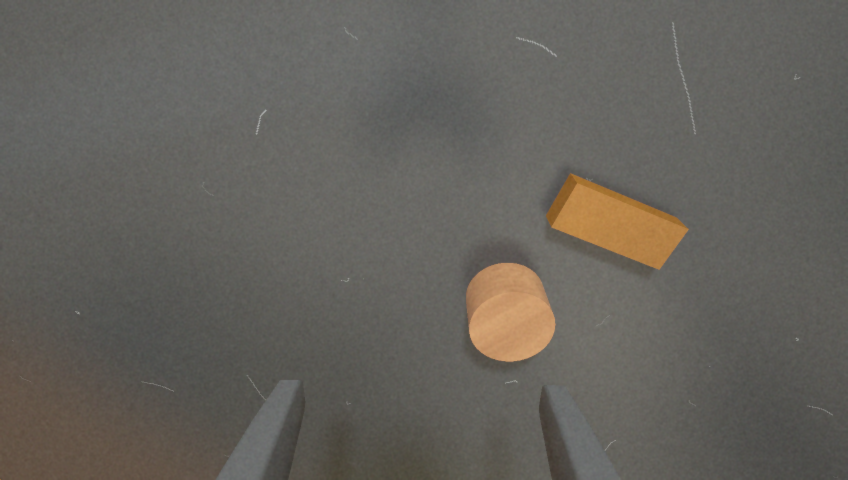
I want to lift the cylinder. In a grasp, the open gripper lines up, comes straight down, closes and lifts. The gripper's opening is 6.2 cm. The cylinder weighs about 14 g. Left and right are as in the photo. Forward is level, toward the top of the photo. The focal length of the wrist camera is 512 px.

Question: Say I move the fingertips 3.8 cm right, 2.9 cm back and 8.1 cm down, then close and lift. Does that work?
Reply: Yes

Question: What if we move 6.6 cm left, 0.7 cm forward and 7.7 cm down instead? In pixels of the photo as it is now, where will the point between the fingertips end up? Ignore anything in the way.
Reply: [254, 236]

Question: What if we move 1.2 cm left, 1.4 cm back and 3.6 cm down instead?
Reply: [388, 348]

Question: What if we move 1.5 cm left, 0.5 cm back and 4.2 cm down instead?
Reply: [381, 314]

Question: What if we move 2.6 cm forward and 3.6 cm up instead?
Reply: [419, 433]
